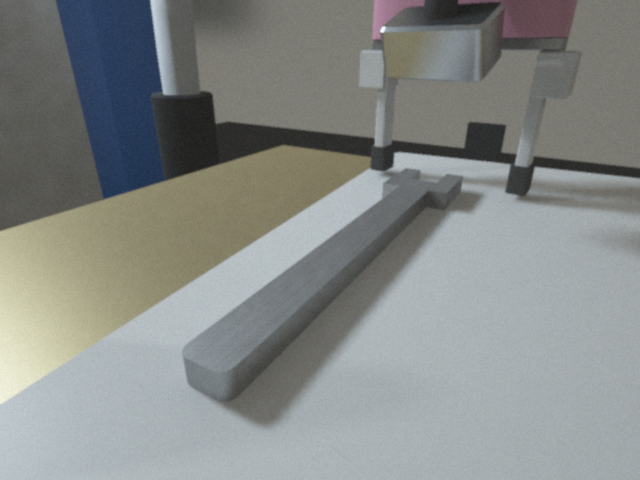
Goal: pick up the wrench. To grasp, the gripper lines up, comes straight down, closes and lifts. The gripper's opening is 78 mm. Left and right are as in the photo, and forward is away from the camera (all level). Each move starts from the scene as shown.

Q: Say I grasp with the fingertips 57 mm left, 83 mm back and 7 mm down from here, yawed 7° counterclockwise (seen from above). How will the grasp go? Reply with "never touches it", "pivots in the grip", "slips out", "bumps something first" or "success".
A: bumps something first

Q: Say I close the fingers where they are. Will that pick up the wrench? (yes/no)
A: no

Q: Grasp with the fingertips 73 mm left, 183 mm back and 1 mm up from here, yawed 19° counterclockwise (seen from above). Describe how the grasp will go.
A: A finger hits the wrench on the way in.

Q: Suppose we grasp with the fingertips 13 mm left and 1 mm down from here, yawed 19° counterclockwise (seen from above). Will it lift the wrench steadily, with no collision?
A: No.

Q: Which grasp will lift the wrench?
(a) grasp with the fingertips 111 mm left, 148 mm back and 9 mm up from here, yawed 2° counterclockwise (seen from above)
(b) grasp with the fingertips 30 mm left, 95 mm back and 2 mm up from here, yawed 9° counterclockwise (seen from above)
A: (b)

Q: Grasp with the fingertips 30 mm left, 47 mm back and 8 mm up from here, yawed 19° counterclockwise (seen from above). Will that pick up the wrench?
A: No

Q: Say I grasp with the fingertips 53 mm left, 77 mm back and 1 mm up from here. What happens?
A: It's held firmly, and lifts cleanly.

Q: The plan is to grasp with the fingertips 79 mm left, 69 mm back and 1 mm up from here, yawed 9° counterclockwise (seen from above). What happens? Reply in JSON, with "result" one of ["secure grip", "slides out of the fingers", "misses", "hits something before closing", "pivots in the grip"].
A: {"result": "secure grip"}

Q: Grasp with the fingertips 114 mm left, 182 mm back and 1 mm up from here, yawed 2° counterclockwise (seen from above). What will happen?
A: It slips out as the fingers close.

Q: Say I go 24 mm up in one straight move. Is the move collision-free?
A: Yes

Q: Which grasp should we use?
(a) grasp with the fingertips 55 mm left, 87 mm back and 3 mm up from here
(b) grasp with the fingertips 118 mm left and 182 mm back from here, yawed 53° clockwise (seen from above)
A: (a)

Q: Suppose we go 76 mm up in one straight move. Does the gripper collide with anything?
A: No
